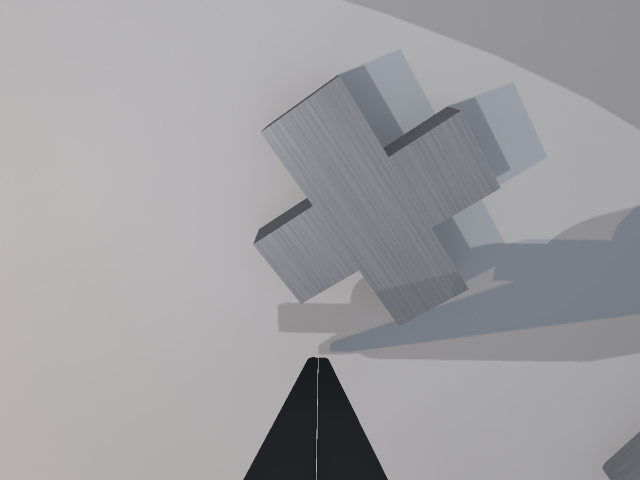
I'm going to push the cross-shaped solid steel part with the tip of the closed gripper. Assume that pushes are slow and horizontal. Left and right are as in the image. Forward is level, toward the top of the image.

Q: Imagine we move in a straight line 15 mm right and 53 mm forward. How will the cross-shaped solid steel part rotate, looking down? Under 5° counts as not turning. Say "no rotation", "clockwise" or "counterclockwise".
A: no rotation

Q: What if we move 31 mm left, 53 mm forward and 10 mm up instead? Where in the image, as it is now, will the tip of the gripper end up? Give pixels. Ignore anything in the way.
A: (212, 238)

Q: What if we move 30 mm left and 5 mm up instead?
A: (234, 370)

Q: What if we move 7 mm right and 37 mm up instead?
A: (339, 449)
